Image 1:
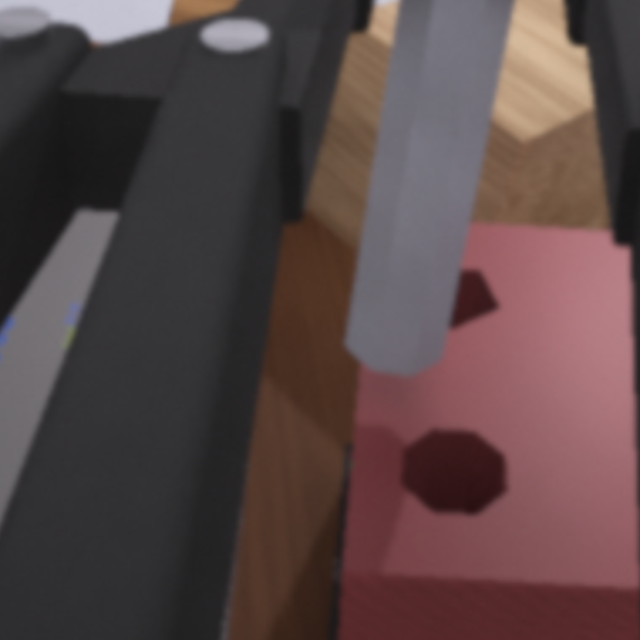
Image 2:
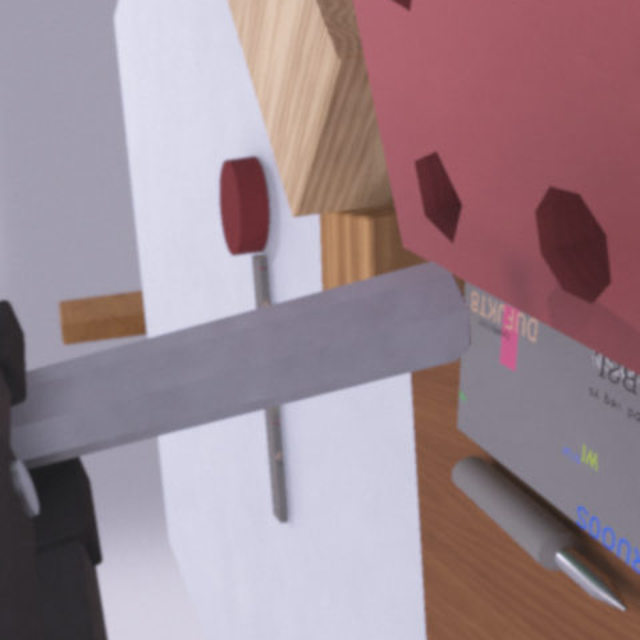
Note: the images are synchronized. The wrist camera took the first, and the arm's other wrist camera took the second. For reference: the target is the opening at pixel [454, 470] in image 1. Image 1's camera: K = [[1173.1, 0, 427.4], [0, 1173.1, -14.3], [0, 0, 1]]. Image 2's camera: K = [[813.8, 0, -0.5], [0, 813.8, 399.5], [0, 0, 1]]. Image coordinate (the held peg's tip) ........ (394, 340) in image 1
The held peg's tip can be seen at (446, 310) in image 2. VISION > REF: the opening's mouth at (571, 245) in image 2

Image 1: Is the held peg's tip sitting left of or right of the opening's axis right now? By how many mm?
8.8 mm left
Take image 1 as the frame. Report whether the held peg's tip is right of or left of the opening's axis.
left
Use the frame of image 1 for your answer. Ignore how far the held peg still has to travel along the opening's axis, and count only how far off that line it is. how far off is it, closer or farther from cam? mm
farther, 10.8 mm
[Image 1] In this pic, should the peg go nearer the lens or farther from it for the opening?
Nearer
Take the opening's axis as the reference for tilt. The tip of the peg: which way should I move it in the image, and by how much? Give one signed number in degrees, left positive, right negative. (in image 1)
-5°
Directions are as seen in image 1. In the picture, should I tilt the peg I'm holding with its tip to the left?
No
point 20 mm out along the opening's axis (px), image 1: (468, 342)
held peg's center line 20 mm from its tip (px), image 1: (417, 211)
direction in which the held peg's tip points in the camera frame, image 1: [-0.15, 0.89, 0.43]
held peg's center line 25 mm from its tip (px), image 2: (251, 361)
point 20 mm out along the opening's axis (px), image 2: (385, 307)
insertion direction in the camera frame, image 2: [0.93, -0.32, -0.18]
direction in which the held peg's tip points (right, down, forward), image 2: [0.96, -0.26, -0.14]
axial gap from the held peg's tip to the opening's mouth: 9.4 mm
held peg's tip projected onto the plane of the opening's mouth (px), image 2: (523, 284)
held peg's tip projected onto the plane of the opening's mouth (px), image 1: (390, 396)
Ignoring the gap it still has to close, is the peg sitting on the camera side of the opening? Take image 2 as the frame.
No
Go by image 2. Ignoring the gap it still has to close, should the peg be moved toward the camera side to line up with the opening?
Yes
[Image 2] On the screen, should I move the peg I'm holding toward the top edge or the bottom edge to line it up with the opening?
top
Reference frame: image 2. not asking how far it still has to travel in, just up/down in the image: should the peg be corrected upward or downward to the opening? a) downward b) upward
b
